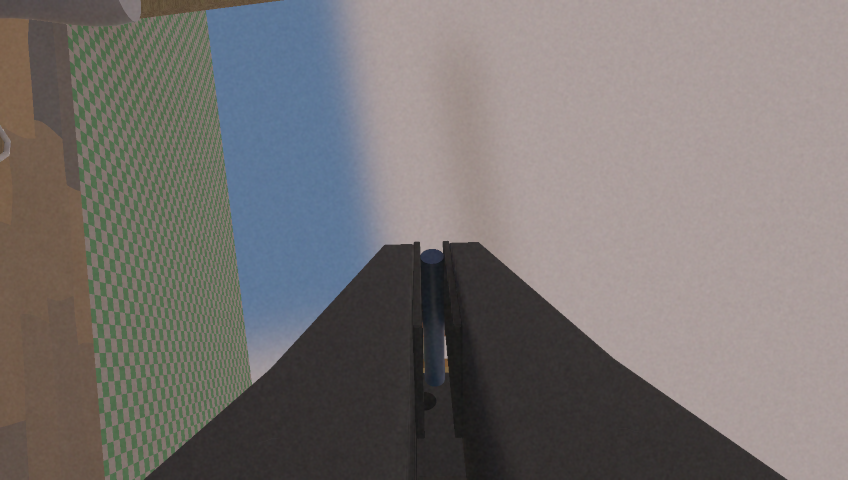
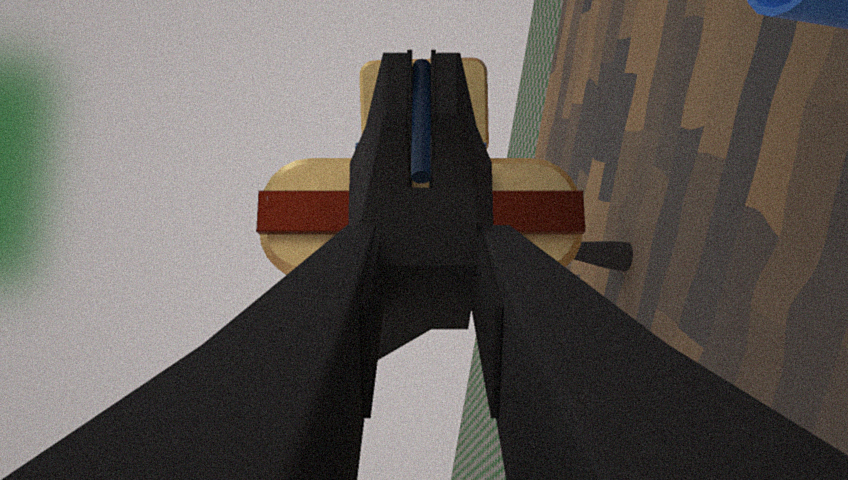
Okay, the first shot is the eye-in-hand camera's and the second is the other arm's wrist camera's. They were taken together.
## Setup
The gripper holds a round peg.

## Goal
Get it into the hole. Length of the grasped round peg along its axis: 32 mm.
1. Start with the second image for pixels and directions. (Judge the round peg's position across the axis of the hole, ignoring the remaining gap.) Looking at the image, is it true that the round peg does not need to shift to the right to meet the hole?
No

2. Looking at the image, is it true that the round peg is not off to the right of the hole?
Yes

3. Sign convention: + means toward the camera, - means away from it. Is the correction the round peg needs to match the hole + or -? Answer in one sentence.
The correction is +.
